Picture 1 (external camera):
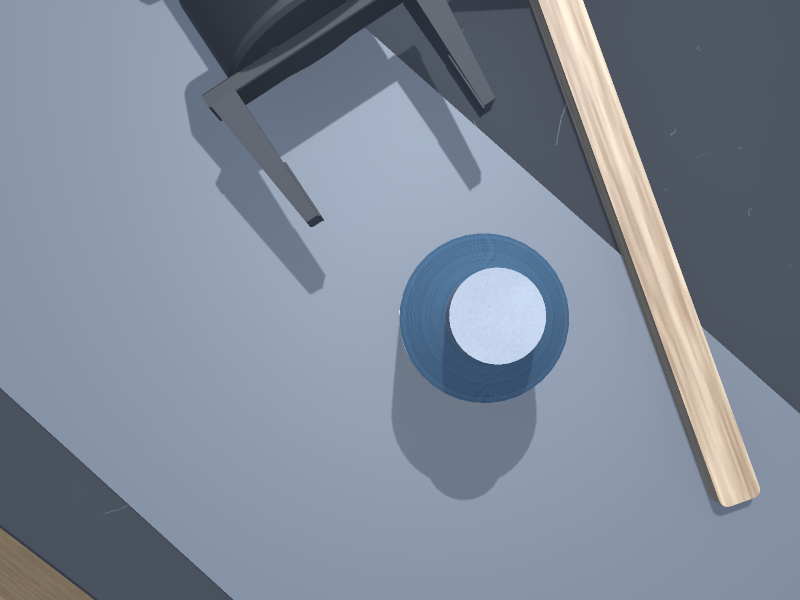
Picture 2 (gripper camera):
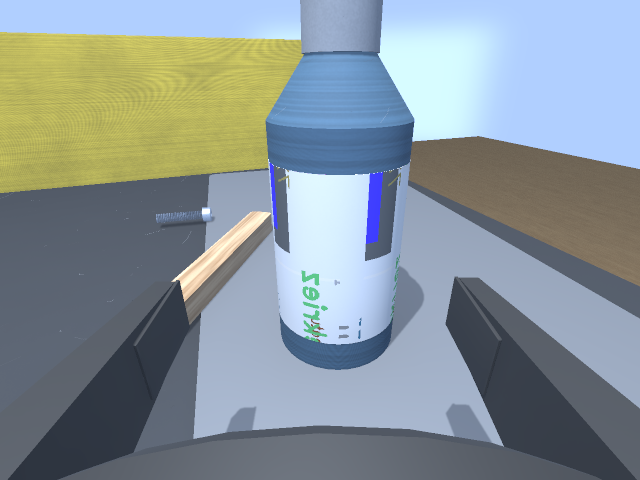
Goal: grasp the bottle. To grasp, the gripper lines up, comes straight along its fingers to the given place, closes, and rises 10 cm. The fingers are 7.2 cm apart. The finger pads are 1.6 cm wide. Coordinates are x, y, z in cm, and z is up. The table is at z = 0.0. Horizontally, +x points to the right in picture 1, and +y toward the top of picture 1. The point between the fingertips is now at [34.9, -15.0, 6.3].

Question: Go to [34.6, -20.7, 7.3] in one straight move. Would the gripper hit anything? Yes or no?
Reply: Yes
